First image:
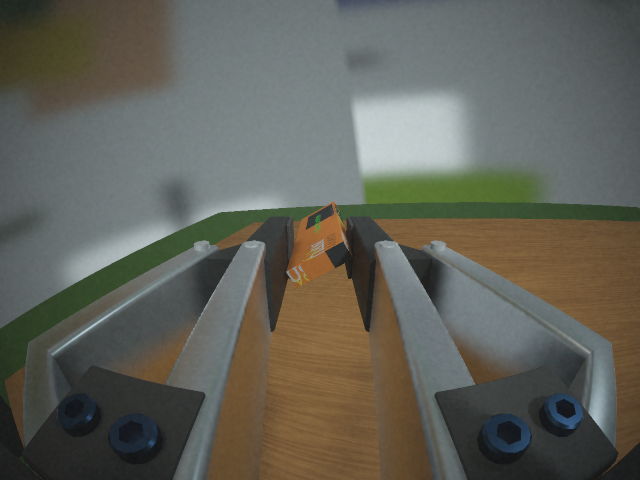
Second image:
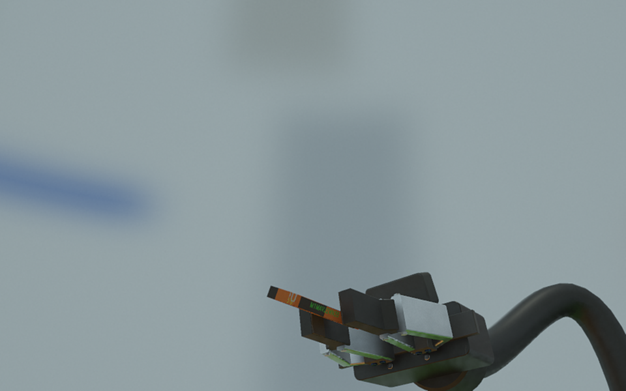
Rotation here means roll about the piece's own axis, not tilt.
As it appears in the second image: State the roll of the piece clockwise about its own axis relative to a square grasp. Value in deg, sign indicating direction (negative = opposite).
30.1

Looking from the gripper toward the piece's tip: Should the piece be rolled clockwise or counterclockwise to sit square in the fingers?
clockwise

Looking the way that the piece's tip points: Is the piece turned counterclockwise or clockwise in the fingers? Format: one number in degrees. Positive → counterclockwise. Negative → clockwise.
30.1
